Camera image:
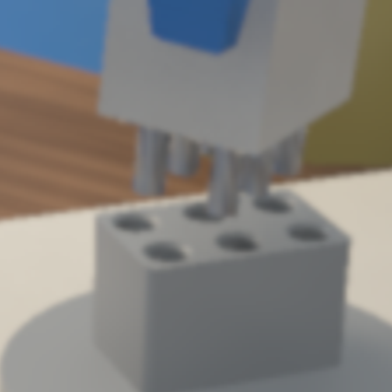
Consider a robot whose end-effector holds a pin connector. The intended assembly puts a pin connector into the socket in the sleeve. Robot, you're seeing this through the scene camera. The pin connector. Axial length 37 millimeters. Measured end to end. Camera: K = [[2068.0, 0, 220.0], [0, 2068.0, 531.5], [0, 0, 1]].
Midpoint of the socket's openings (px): x=222, y=227
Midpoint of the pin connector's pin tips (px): x=217, y=180
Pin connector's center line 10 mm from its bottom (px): x=226, y=117
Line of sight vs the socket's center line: 67°
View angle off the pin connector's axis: 71°
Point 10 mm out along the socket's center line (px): x=226, y=165
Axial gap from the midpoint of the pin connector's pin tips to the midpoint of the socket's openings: 8 mm
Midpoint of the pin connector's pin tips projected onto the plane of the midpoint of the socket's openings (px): x=215, y=226
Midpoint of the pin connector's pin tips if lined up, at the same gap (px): x=225, y=180
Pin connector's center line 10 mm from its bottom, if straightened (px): x=221, y=117
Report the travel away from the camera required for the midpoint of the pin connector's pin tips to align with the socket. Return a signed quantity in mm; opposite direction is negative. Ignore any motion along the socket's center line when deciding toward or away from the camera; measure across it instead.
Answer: 0
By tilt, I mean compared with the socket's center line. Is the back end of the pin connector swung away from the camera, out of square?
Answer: Yes
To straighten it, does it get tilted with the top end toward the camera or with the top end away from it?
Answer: Top toward
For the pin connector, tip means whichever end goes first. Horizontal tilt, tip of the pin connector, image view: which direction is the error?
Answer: Left
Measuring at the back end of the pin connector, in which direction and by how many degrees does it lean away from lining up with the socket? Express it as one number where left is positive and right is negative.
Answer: -5°
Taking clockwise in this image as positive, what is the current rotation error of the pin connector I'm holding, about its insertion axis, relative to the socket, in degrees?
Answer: -40°
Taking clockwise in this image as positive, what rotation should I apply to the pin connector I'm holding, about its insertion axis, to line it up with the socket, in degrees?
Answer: +40°
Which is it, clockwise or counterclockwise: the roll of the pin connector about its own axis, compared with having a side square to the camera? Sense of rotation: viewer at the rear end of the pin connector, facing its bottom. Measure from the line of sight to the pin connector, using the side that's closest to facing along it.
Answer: Clockwise
